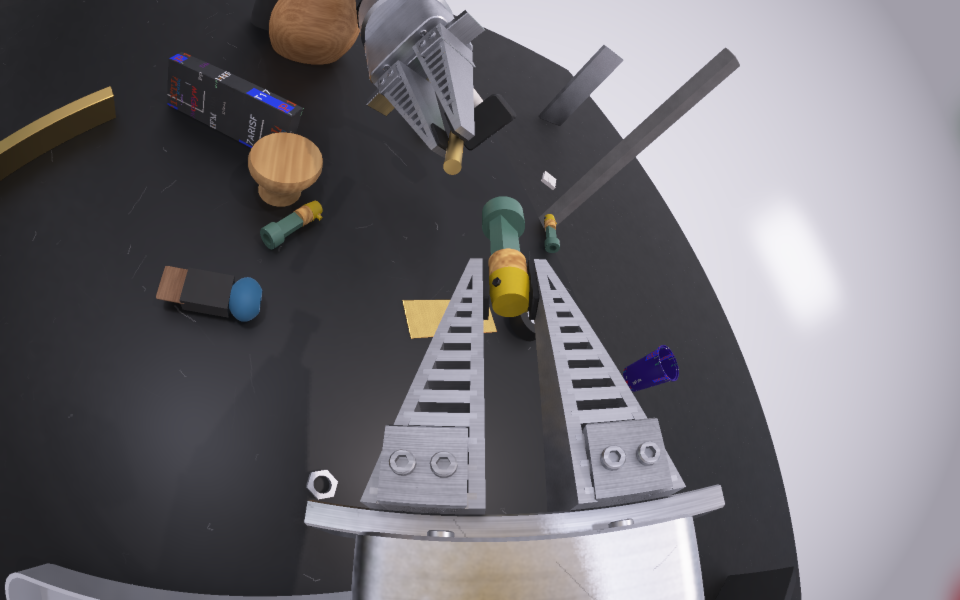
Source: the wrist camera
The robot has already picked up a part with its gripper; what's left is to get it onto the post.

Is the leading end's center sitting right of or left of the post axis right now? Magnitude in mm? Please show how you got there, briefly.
Leading end at (502, 213), post at (452, 167)
Gap along the axis ≈ 26.5 mm
Pushed straight on, it lands at (499, 182)
Its miss has a component of 47.6 px right
Scale that way ≈ 2.14 px/mm
Offset = 47.6 / 2.14 = 22.2 mm
Final answer: 22.2 mm right

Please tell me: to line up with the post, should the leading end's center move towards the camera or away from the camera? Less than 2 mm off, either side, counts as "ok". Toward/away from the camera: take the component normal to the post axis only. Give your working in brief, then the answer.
Leading end at (502, 213), post at (452, 167)
Gap along the axis ≈ 26.5 mm
Pushed straight on, it lands at (499, 182)
Its miss has a component of 14.5 px away from the camera
Scale that way ≈ 1.85 px/mm
Offset = 14.5 / 1.85 = 7.8 mm
Final answer: Towards
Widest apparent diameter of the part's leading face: 41 px
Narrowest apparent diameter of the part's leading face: 33 px
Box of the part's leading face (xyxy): [481, 195, 522, 229]
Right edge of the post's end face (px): (461, 167)
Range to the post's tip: 17.2 cm
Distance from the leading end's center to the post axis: 23.6 mm
